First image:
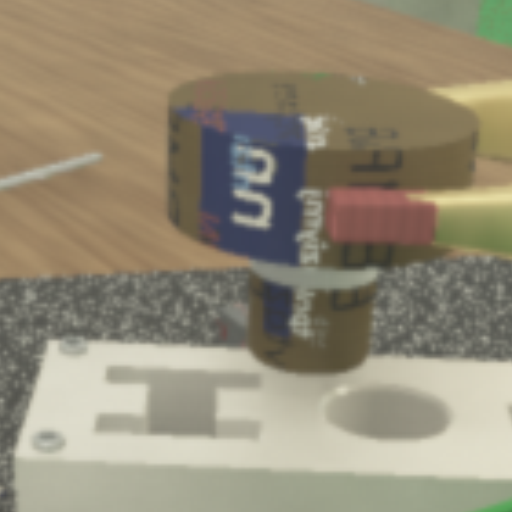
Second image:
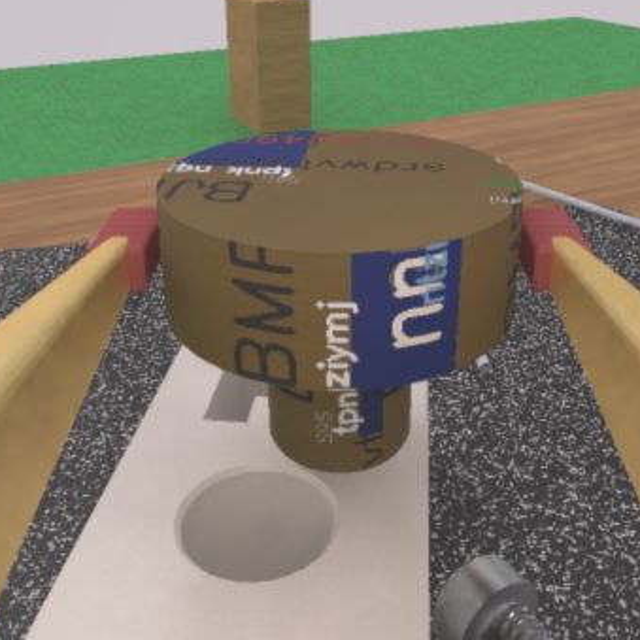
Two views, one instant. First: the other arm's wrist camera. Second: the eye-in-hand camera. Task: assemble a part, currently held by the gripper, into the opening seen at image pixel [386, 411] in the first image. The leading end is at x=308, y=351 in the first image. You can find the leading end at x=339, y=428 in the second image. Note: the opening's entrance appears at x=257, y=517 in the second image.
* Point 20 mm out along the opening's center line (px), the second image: x=253, y=415
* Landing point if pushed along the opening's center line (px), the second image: x=339, y=459
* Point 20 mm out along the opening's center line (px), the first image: x=396, y=315
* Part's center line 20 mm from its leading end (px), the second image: x=339, y=331
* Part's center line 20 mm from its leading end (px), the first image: x=314, y=255
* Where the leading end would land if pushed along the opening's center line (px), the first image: x=305, y=382
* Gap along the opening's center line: 6.8 mm
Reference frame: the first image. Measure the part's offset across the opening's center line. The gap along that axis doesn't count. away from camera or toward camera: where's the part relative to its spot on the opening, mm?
away from camera, 10.6 mm
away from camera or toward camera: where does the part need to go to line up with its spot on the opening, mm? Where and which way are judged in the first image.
toward camera, 10.6 mm
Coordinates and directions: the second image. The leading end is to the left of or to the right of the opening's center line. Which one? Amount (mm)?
14.5 mm right
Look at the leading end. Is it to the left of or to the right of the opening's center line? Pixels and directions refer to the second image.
Right
